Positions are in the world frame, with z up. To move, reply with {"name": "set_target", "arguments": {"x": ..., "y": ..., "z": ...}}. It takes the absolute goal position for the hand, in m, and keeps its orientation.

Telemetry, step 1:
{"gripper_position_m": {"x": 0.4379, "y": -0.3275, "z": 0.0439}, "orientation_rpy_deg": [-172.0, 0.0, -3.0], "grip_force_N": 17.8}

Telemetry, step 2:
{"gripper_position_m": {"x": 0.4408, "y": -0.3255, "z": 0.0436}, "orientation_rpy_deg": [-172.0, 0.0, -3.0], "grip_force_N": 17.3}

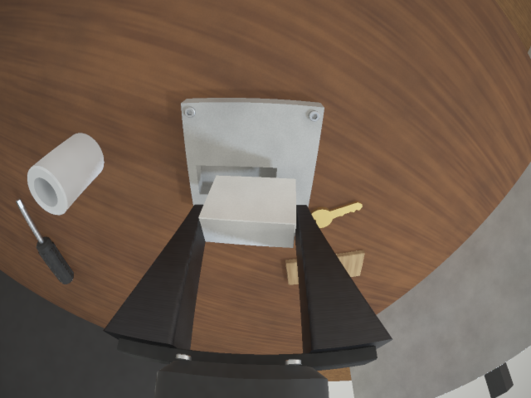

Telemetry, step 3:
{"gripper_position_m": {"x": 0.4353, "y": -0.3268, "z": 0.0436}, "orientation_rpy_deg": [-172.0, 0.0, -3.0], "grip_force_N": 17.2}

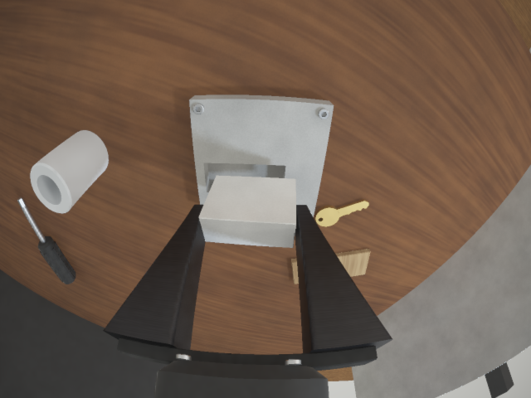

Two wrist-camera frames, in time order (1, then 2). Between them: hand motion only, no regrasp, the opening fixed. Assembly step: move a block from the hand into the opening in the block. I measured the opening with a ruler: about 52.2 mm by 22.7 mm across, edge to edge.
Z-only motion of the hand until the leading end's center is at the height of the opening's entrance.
{"name": "set_target", "arguments": {"x": 0.4353, "y": -0.3268, "z": 0.0329}}
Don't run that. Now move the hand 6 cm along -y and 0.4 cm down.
{"name": "set_target", "arguments": {"x": 0.4353, "y": -0.3868, "z": 0.0396}}
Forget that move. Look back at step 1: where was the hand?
{"x": 0.4379, "y": -0.3275, "z": 0.0439}
